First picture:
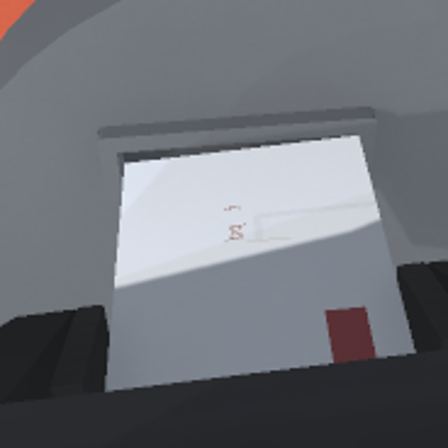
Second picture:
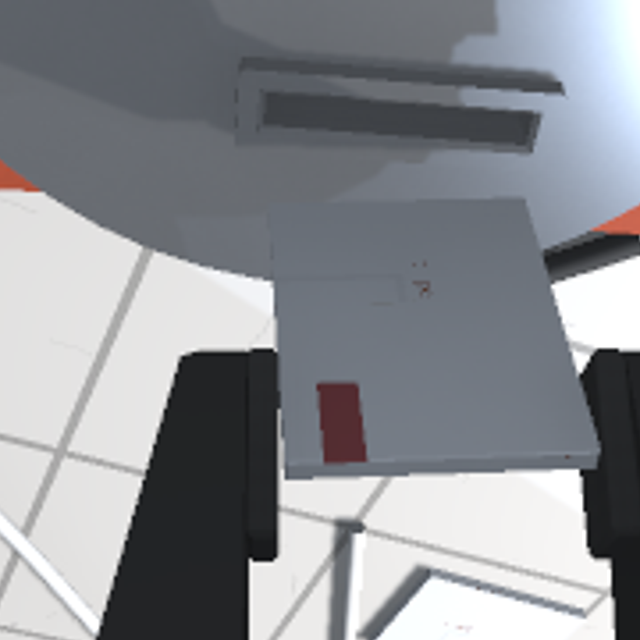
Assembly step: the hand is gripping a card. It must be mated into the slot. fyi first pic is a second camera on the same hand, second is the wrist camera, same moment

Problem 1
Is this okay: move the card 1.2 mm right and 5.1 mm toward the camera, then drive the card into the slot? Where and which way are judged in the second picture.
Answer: Not yet. Swing the card's rear end 2 degrees left, pivoting on its leading end. Twist it 5 degrees clockwise, as seen from its rear end. Then make that move, and guide it straight in.
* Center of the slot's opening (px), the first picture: (237, 160)
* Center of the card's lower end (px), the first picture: (240, 156)
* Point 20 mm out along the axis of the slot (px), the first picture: (255, 285)
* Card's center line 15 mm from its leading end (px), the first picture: (248, 254)
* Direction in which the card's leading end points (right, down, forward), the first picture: [0.01, -0.68, 0.73]
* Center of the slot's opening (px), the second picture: (399, 123)
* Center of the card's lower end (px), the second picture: (396, 208)
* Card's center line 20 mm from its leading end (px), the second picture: (423, 356)
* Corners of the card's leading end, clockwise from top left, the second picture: (268, 202), (524, 196), (521, 214), (268, 220)
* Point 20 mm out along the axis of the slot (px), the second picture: (416, 256)
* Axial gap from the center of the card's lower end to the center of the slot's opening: 6.3 mm
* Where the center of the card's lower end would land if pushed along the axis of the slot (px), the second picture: (392, 169)
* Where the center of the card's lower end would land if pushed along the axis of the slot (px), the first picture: (235, 122)
